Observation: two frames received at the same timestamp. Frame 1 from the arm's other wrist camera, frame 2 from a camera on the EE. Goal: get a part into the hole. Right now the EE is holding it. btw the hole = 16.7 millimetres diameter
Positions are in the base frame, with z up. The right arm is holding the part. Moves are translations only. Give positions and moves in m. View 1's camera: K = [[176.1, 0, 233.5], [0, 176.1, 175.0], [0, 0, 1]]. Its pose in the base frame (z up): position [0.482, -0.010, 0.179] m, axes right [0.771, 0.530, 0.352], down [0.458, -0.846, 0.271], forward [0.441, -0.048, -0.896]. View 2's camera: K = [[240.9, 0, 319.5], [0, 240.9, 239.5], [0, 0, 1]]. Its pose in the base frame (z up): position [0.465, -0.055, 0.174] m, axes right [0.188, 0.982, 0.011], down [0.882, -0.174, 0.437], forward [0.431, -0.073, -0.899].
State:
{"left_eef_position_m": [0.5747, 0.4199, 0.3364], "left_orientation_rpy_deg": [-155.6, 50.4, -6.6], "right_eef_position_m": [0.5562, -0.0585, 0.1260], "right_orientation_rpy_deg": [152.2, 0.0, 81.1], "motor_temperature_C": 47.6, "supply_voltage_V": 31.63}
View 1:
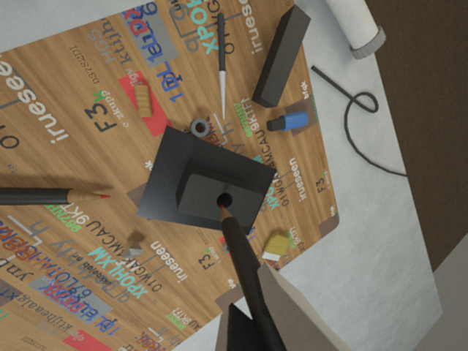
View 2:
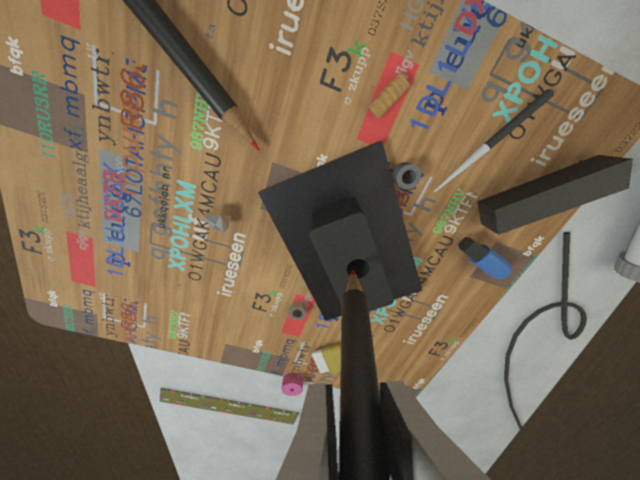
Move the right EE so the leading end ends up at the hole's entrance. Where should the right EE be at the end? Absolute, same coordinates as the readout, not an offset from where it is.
[0.5604, -0.0546, 0.1185]
